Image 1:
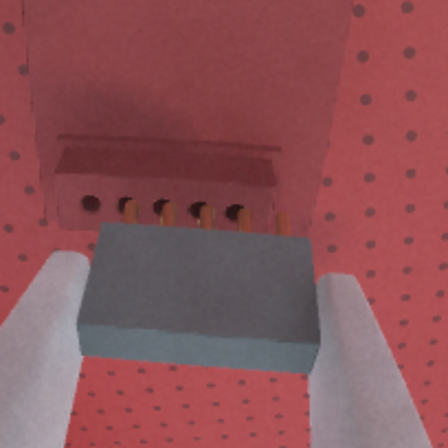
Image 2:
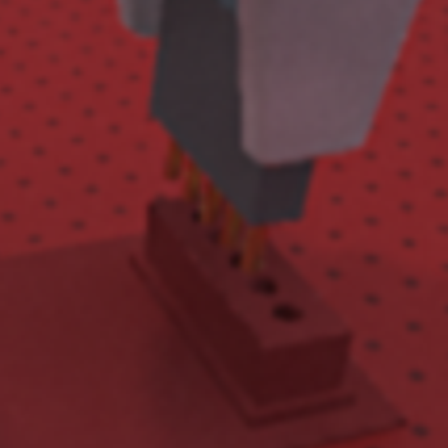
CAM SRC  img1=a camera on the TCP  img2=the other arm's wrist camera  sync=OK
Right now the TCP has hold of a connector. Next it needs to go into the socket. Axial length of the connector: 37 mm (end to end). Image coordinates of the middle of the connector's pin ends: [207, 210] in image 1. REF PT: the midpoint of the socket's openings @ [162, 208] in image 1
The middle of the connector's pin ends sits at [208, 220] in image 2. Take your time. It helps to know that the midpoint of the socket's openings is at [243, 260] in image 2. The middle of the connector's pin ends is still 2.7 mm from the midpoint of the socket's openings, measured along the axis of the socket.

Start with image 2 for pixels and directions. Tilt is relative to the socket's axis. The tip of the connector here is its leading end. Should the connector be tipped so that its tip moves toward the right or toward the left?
Its tip should move toward the right.
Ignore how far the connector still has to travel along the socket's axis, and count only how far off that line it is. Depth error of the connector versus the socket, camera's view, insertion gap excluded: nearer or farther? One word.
farther
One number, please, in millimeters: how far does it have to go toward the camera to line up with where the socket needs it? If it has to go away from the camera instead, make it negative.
+7.4 mm
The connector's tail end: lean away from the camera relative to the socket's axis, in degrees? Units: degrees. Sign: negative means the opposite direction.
1
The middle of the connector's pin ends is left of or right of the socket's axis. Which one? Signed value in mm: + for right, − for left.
-6.7
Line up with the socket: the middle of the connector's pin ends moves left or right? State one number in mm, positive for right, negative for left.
6.7
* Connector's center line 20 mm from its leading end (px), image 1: [202, 278]
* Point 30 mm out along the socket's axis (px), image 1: [148, 304]
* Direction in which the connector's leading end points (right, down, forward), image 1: [0.10, -0.75, 0.65]
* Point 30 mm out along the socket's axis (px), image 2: [265, 90]
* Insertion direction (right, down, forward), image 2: [-0.02, 0.74, 0.67]
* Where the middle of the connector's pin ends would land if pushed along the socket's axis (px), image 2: [207, 234]
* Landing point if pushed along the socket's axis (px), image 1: [207, 203]
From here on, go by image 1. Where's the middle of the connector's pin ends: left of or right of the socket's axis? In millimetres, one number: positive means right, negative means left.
9.6
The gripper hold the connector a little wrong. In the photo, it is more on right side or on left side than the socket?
Right side
